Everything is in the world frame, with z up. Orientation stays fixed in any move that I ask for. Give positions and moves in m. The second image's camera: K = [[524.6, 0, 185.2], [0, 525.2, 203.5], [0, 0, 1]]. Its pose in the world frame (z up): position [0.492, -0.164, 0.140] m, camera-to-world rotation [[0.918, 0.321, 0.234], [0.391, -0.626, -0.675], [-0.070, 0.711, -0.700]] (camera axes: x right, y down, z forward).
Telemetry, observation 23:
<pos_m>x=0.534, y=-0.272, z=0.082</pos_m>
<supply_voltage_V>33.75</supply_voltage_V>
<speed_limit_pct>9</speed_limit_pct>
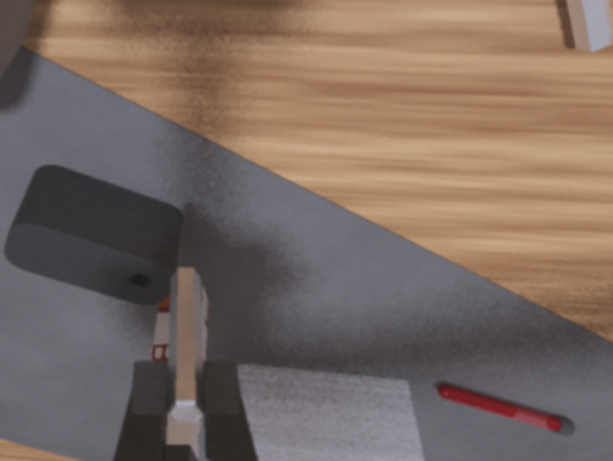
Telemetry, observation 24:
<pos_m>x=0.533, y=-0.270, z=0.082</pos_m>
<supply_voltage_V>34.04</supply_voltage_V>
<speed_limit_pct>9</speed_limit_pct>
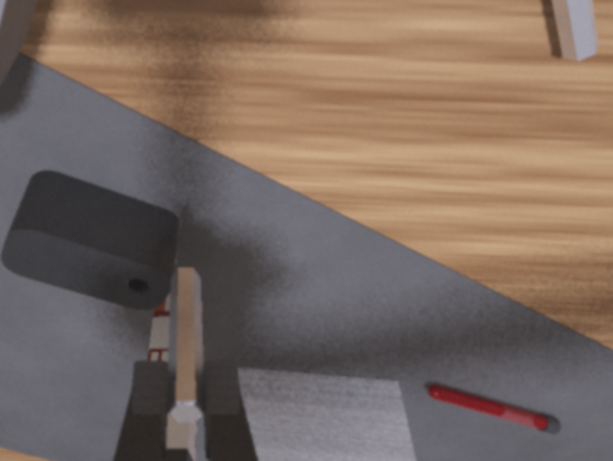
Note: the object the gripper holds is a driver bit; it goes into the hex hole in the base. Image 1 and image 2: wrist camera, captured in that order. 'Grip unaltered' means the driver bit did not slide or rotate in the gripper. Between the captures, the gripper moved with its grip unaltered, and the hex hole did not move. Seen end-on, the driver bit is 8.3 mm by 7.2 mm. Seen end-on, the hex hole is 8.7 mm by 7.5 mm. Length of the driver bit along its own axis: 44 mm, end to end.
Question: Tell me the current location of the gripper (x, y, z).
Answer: x=0.533, y=-0.270, z=0.082
